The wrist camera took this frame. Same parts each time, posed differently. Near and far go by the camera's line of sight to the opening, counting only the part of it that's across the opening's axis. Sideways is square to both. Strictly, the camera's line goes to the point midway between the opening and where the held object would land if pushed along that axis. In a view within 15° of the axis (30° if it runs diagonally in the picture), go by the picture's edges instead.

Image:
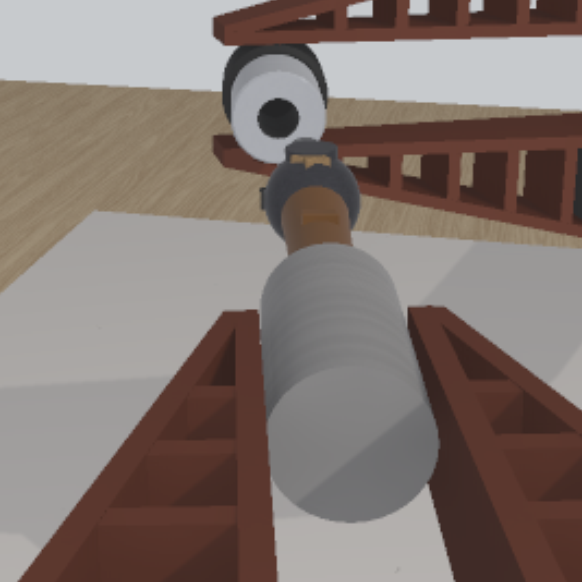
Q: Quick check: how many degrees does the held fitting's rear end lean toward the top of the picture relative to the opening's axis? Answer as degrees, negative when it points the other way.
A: 0
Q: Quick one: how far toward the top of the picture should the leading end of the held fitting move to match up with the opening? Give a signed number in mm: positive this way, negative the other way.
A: +1
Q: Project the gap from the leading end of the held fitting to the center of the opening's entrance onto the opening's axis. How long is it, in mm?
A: Unclear when looking along the axis: probably 1 to 23 mm. A side view would settle it.

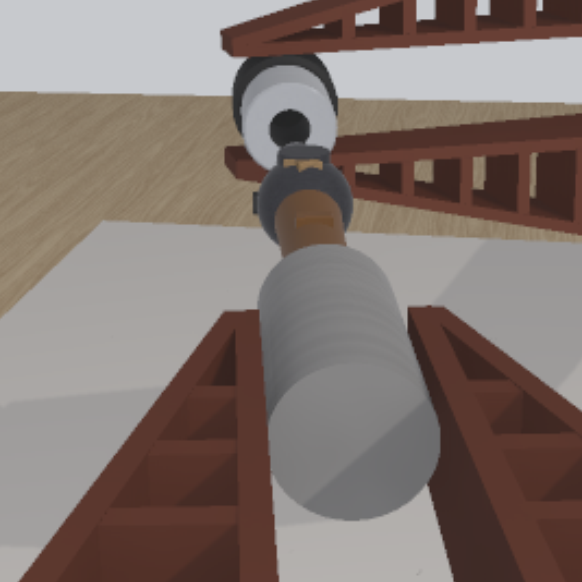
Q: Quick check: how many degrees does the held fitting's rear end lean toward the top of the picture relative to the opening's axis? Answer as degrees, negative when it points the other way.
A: 0
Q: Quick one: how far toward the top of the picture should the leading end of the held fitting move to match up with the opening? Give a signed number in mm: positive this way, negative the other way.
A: 0
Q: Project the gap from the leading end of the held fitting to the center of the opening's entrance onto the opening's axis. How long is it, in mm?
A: Unclear when looking along the axis: probably 1 to 24 mm. A side view would settle it.

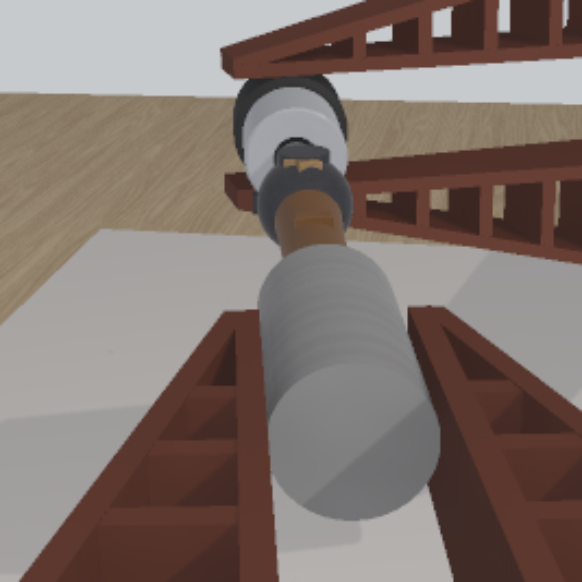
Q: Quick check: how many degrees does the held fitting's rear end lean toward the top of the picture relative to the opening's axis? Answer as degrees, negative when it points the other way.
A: 0
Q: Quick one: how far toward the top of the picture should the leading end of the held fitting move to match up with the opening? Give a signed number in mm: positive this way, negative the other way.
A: 0
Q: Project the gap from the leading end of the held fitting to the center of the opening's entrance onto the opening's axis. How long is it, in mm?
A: Unclear when looking along the axis: probably 0 to 5 mm. A side view would settle it.

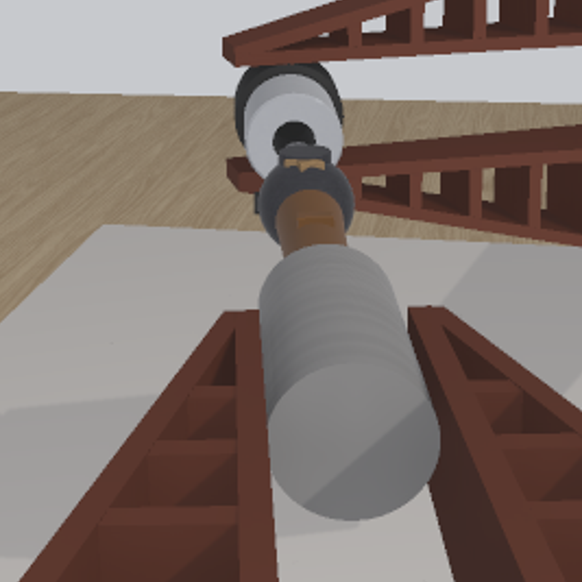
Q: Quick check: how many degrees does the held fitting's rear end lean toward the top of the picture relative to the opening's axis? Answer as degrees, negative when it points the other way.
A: 0
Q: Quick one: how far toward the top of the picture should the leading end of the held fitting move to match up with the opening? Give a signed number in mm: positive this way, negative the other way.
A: 0
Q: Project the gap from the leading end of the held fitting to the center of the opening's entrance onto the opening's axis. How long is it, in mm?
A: Unclear when looking along the axis: probably 0 to 16 mm. A side view would settle it.

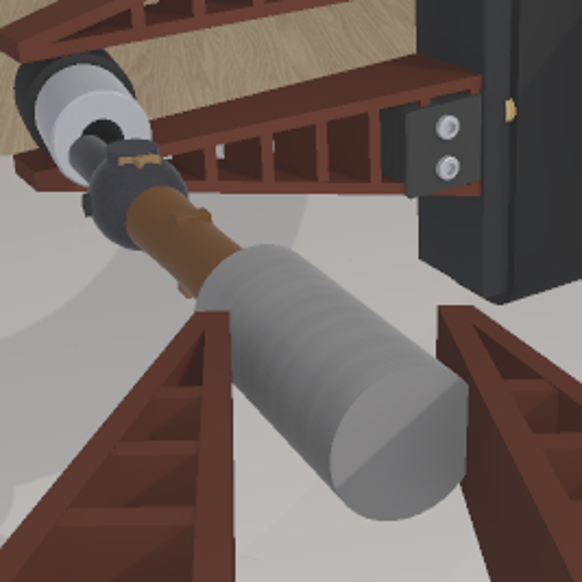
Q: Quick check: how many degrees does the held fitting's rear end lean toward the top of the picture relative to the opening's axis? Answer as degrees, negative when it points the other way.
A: +2
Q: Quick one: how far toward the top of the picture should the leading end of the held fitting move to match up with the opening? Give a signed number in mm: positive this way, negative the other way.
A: 0
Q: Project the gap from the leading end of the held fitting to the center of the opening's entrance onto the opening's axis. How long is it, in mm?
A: 7 mm

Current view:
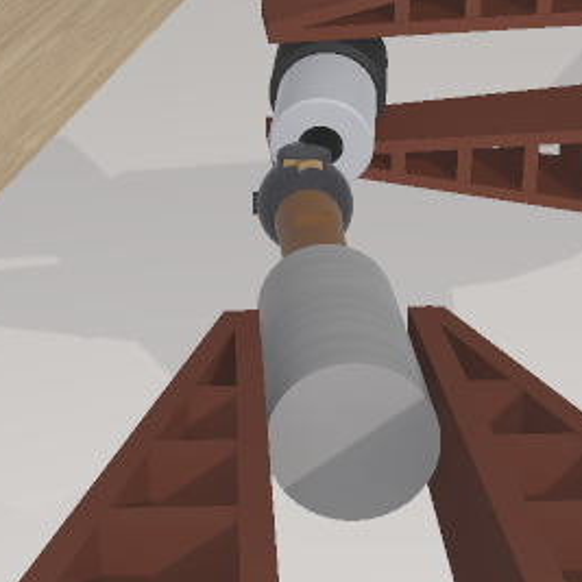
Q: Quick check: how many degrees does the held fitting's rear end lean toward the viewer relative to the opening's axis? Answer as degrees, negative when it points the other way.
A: +16
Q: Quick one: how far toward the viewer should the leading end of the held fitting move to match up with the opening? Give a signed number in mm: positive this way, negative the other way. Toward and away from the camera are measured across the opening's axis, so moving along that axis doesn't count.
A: +2
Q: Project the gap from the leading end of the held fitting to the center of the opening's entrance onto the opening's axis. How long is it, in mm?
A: 1 mm

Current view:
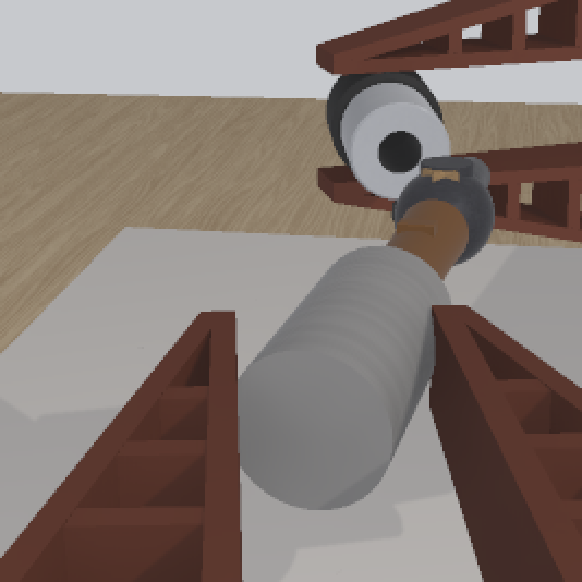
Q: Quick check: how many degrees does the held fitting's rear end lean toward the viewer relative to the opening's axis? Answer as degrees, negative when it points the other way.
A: +11
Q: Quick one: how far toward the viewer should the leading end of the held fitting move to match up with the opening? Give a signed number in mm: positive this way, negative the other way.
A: +5
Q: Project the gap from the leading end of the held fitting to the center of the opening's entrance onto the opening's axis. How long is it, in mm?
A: 11 mm

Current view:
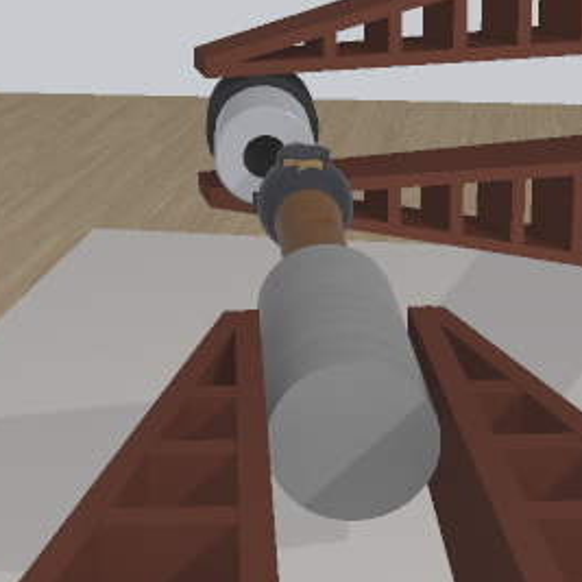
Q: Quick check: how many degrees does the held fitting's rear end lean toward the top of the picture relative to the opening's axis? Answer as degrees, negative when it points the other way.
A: 0
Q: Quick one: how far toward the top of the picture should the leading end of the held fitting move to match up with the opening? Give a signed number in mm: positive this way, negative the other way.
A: 0
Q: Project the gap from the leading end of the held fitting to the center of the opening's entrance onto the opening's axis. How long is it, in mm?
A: Unclear when looking along the axis: probably 0 to 7 mm. A side view would settle it.
